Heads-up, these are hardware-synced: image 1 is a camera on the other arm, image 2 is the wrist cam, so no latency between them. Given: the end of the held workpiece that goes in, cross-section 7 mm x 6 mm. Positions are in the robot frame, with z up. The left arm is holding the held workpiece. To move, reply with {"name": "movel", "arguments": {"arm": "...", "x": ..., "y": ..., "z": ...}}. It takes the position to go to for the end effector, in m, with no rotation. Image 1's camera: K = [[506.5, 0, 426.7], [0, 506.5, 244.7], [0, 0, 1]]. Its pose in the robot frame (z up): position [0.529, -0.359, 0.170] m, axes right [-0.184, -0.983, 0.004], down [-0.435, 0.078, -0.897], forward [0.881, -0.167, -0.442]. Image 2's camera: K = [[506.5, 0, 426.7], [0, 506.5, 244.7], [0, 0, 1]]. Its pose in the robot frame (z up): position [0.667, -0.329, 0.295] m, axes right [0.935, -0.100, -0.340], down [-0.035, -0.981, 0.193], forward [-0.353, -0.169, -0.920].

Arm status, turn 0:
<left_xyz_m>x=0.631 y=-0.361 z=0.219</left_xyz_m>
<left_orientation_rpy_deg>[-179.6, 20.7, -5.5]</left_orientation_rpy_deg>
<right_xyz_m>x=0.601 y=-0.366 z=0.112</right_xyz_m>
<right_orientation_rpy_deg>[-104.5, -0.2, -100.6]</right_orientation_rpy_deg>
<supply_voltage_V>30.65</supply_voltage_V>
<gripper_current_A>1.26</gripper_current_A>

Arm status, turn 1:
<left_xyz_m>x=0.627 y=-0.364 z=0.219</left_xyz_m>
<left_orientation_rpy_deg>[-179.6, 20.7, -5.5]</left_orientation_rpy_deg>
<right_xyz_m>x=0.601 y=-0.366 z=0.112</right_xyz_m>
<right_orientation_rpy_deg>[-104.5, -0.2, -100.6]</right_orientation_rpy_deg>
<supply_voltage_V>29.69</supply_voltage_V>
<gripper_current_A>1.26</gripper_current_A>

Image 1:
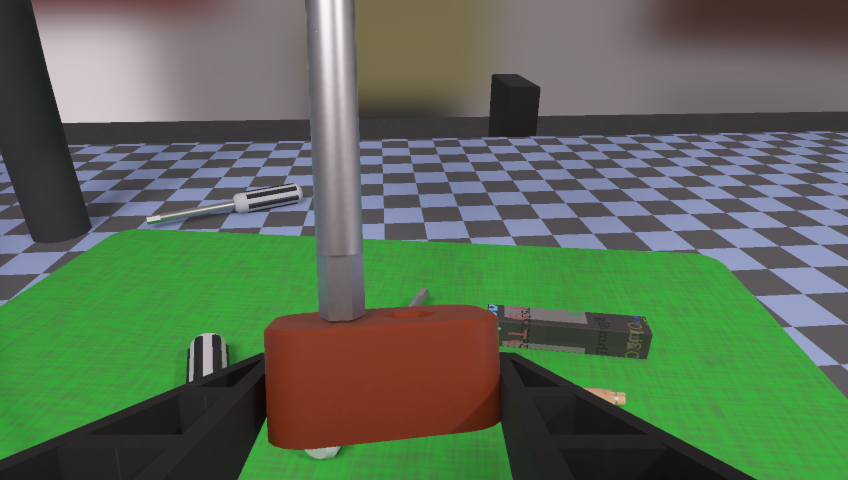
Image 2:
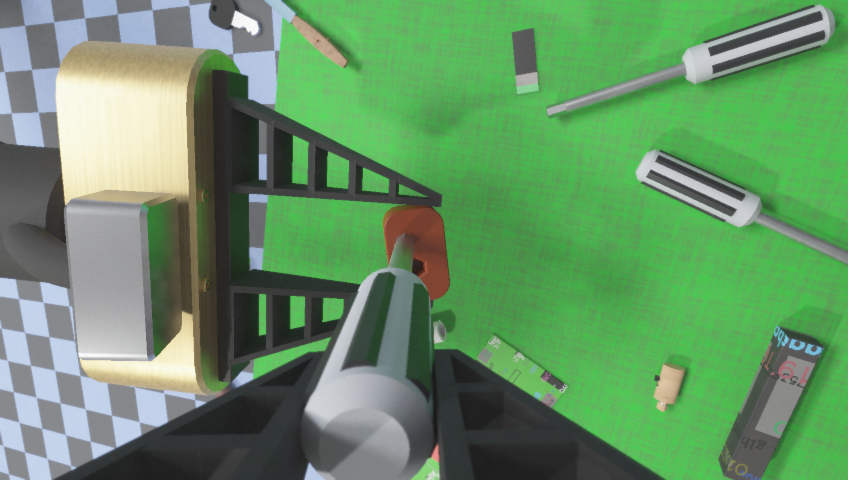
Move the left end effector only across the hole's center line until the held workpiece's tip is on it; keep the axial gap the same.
{"name": "movel", "arguments": {"arm": "left", "x": 0.630, "y": -0.375, "z": 0.217}}

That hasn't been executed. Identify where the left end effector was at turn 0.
x=0.631 y=-0.361 z=0.219

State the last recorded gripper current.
1.26 A
